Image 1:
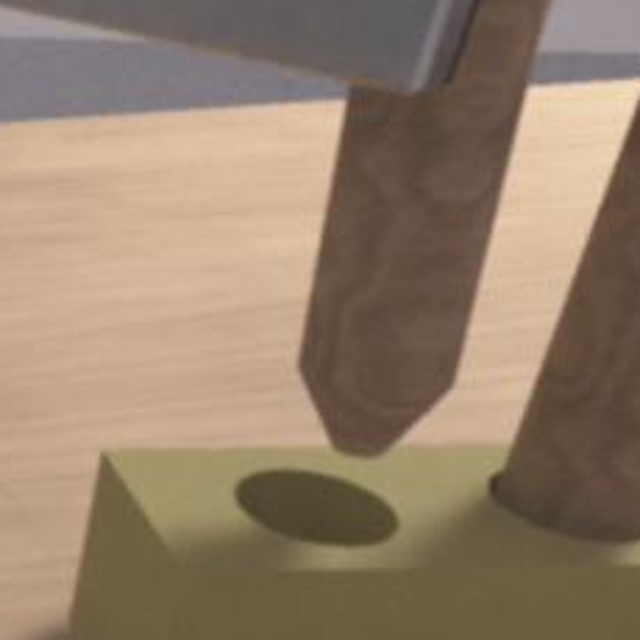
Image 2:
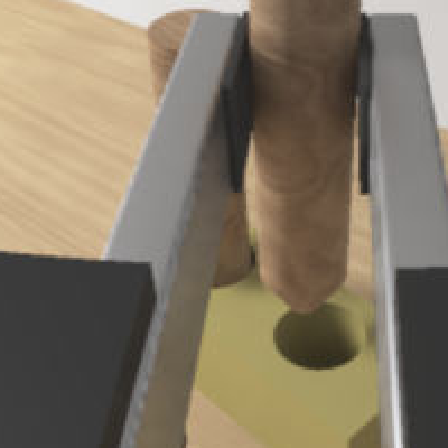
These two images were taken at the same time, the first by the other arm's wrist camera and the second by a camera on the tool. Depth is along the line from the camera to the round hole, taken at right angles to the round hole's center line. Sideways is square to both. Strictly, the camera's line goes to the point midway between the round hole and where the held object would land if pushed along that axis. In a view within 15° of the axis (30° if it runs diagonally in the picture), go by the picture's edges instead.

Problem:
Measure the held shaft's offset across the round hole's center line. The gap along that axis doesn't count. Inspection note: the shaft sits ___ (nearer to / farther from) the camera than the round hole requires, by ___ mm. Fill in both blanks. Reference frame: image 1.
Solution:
Farther from, 2.9 mm

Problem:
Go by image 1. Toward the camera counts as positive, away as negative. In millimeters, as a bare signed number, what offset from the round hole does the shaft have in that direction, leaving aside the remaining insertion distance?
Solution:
-2.9

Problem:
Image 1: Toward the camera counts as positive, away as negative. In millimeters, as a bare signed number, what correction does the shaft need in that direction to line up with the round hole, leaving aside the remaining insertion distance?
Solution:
2.9

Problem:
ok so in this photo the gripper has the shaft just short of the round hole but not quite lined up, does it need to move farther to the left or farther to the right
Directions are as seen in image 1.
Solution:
farther to the left

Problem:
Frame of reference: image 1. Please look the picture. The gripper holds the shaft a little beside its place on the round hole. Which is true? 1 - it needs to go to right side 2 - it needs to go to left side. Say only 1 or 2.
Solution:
2

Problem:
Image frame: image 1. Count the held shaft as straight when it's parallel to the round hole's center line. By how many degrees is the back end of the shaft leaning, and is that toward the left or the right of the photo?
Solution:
3.7°, toward the left.

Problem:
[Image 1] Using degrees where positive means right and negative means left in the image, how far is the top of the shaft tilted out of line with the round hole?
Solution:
-3.7°
